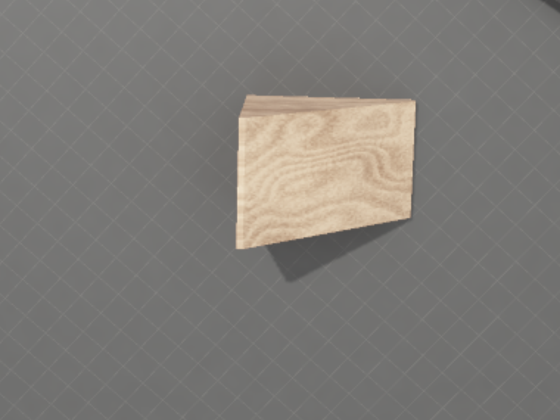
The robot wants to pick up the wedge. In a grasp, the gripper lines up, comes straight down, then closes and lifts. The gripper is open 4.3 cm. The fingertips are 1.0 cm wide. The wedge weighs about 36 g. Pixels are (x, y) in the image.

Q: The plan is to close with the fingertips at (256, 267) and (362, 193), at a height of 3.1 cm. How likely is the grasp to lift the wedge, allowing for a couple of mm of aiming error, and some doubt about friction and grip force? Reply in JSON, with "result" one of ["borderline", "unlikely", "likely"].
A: {"result": "unlikely"}
